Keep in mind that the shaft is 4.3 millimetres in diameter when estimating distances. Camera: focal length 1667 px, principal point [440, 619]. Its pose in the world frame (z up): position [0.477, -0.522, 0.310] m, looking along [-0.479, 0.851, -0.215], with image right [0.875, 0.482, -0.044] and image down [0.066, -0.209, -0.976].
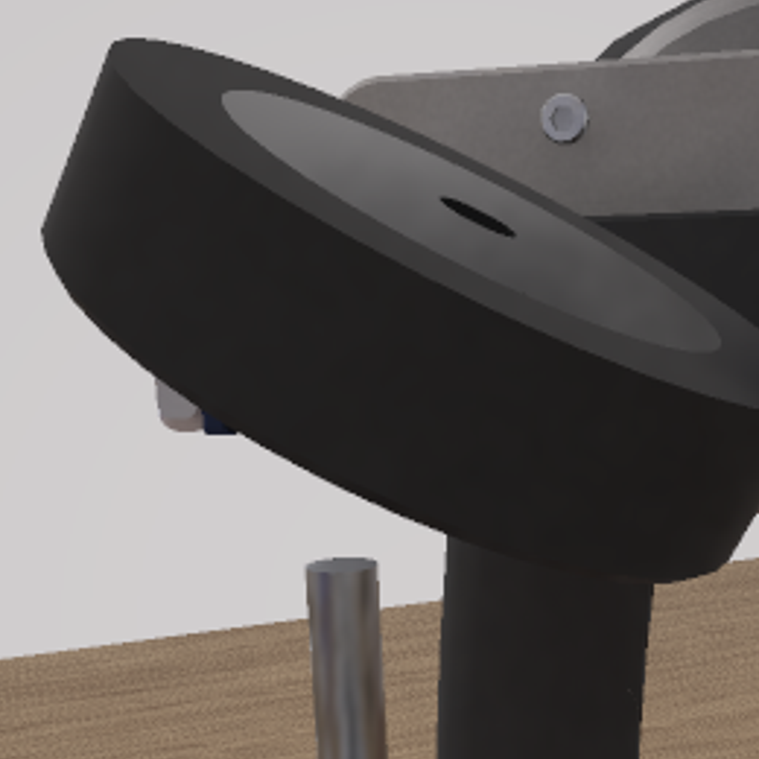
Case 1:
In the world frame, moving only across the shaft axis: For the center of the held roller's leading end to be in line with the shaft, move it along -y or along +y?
-y
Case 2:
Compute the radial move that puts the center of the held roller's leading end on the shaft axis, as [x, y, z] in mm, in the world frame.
[-3.2, -1.9, 0.0]
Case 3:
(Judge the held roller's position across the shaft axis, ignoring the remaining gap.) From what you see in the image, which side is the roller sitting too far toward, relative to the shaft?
The right
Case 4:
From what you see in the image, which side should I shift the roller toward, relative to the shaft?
The left
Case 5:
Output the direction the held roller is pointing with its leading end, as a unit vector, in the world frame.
[-0.50, -0.07, -0.87]
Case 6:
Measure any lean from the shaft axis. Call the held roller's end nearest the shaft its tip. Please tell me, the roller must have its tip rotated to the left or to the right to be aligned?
To the right.
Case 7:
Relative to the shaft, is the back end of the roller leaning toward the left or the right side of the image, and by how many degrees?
Toward the right side, 27 degrees
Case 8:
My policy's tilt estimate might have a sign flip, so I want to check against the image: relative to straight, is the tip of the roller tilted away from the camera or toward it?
The tip is tilted away from the camera.
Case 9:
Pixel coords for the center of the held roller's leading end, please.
[396, 386]
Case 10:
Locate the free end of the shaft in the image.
[341, 565]
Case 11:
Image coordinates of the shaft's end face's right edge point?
[377, 563]
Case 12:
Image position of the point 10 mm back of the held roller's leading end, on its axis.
[473, 226]
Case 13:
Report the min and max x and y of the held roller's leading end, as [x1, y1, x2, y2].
[37, 211, 724, 591]
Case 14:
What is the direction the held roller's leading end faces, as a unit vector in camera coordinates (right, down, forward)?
[-0.43, 0.83, 0.37]
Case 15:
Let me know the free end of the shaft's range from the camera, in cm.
9.7 cm
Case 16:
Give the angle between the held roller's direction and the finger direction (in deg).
90 degrees
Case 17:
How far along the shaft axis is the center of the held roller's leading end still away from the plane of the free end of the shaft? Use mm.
10.2 mm
